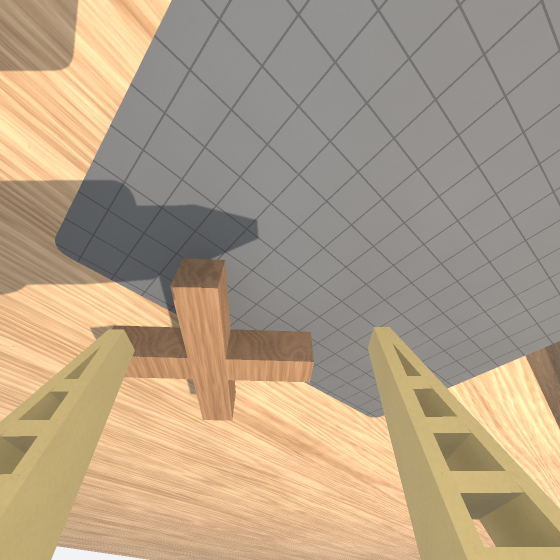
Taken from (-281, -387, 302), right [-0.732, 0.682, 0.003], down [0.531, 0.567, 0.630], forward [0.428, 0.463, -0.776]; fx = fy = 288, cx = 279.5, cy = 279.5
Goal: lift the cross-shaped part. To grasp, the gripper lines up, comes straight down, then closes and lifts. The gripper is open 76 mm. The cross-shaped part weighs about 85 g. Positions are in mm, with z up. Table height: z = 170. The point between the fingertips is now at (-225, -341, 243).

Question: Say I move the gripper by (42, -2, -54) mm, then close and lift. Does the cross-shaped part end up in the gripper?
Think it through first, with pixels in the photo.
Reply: Open fingertips: (126, 291) and (273, 290)
Their height above the table: 20 mm
Way in: clear.
The fingers overlap it by 5 mm from their tips.
Width at the pads: 23 mm
Once gripped, the pads press on it head-on.
Weight: about 85 g
Center of mass: (212, 353), 63 mm horizontally from the middle of where it's gripped
The pads can hold that.
Answer: Yes

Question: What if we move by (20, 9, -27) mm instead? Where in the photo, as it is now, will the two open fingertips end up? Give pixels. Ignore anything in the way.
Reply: (151, 320) and (327, 319)

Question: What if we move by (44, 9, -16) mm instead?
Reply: (110, 365) and (284, 364)
